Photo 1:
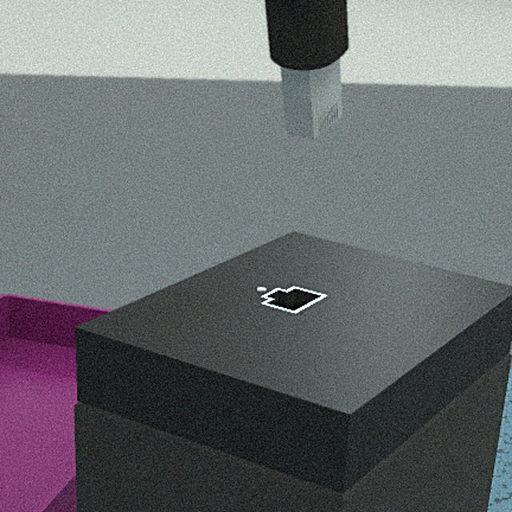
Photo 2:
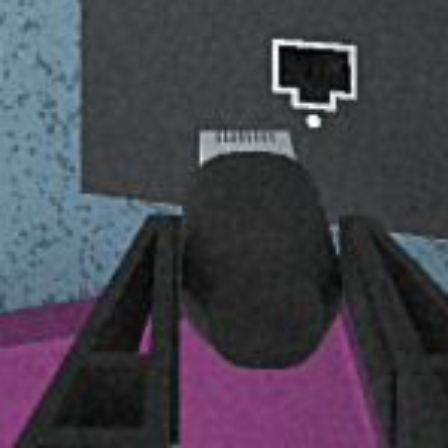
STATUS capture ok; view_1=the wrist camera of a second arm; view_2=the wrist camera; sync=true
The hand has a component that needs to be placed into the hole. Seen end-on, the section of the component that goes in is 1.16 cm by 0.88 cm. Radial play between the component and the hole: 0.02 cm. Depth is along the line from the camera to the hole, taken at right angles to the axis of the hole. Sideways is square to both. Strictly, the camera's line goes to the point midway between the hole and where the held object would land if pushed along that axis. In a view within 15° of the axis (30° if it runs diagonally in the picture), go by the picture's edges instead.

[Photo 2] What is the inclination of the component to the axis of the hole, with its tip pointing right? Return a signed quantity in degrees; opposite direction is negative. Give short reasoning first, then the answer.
Tip at (243, 156)
30 mm back along its center line: (260, 276)
If it were straight, that would be at (181, 272)
The difference has a component of 72.7 px right
At about 10.12 px/mm, that's 72.7 / 10.12 = 7.2 mm
Its back end leans asin(7.2 / 30) = 14° that way, so its tip points left
Answer: -14

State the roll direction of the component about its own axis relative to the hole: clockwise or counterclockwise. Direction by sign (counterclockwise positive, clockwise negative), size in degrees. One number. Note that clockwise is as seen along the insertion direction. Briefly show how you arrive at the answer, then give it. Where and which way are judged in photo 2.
Across its tip, its midline runs from (199, 155) to (288, 156)
Matched to the hole, that would run from (199, 156) to (288, 155)
So it's rolled about 1° clockwise
Answer: -1

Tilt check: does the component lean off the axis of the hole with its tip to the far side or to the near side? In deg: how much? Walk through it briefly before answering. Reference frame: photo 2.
Tip at (243, 156)
30 mm back along its center line: (260, 276)
If it were straight, that would be at (181, 272)
The difference has a component of 34.3 px to the near side
At about 9.15 px/mm, that's 34.3 / 9.15 = 3.7 mm
Its back end leans asin(3.7 / 30) = 7° that way, so its tip points to the far side
Answer: far side, 7°

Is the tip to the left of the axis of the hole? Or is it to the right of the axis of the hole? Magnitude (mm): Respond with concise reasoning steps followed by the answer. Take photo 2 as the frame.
Tip at (243, 156), hole at (313, 68)
Gap along the axis ≈ 37.0 mm
Pushed straight in, it lands at (292, 66)
Its miss has a component of 20.3 px left
Scale that way ≈ 6.23 px/mm
Offset = 20.3 / 6.23 = 3.3 mm
Answer: left, 3.3 mm
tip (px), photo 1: (314, 125)
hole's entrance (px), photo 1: (294, 299)
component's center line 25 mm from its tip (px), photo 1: (306, 3)
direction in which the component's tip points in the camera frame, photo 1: [0.05, 0.75, 0.65]
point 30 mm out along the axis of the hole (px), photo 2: (280, 138)
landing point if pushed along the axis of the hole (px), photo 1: (303, 295)
